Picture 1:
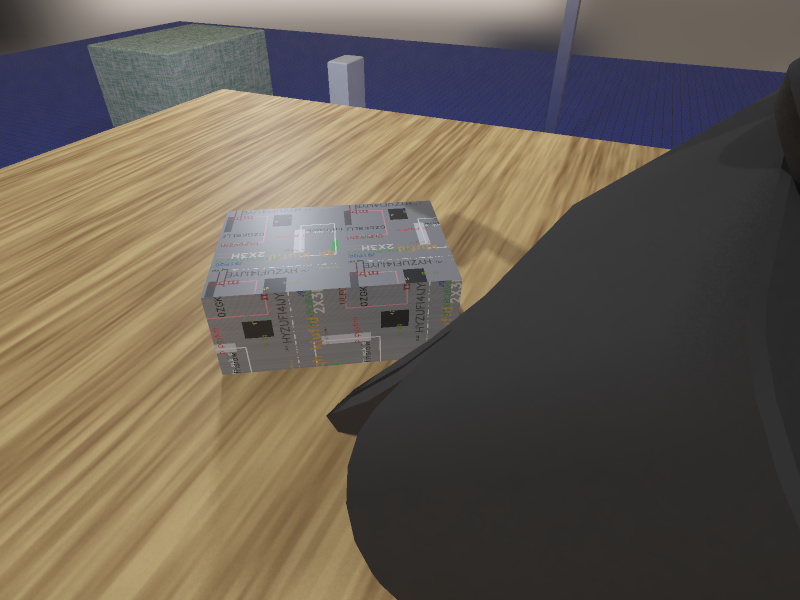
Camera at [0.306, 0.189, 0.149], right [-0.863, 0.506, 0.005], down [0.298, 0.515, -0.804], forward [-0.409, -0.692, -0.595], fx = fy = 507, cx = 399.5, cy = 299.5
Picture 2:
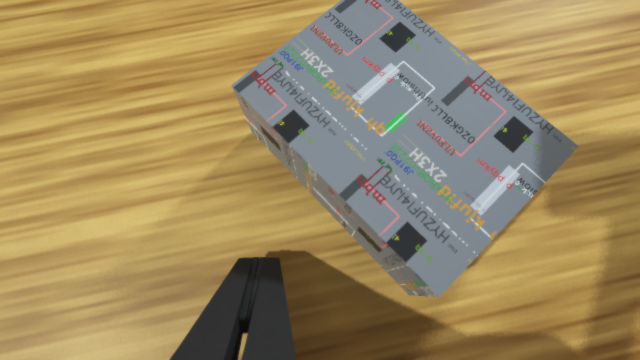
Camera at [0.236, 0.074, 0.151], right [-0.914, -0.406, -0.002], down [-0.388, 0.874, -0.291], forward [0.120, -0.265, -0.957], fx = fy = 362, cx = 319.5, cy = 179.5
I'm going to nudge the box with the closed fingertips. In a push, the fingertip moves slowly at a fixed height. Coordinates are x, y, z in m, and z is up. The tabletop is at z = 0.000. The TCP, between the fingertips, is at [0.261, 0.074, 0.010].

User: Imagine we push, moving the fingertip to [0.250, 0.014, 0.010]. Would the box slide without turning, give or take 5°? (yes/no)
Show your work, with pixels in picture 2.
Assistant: The push goes from [260, 263] to [347, 140].
In picture 2, it goes mostly up.
The center of mass is at [389, 137]. Projected to the push's height, it's at [385, 146].
The push's line passes left of the center of mass.
Pushing up, left of the center of mass, turns it clockwise.
Answer: no
